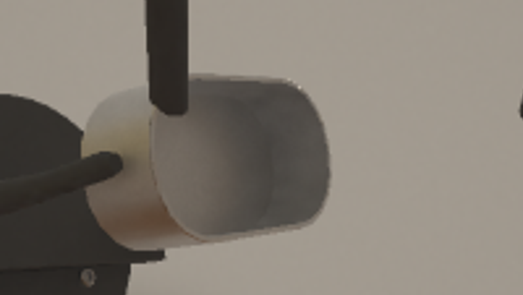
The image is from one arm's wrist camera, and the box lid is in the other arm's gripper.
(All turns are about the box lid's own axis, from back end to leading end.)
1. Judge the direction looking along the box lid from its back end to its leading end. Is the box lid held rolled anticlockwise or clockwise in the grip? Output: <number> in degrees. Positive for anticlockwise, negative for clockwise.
-4
